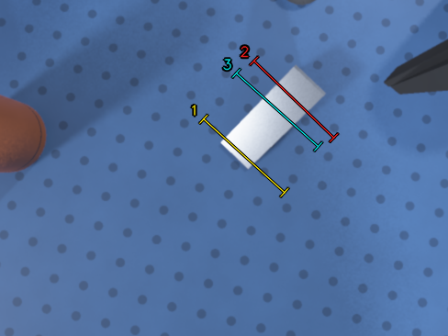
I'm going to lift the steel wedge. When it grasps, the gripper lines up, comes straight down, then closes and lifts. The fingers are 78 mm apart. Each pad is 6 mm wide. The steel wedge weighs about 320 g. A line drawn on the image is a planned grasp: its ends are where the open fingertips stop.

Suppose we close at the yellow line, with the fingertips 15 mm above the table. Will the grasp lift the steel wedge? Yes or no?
No
